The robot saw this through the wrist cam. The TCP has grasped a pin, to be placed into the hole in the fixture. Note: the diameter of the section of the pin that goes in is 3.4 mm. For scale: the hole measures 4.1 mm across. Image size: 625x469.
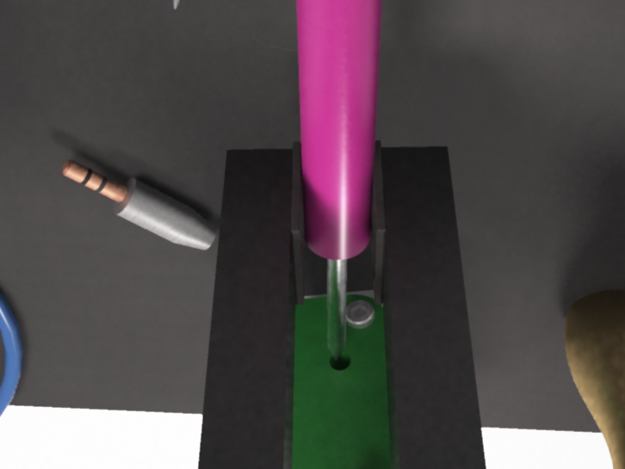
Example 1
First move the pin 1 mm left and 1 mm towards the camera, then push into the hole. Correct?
No. That move goes the wrong way. Swing the pin's tail end 8.2° left and 2.3° away from the camera, pivoting on its tip. Shift the pin 1 mm right and 1 mm towards the camera. Then slide it straight in.
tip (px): (336, 359)
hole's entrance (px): (340, 361)
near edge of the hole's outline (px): (342, 370)
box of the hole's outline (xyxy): [329, 351, 350, 370]
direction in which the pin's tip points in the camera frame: [0.01, 0.66, 0.75]
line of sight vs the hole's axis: 32.8°
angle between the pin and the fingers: 89.6°
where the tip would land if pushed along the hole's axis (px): (336, 359)
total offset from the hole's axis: 1 mm
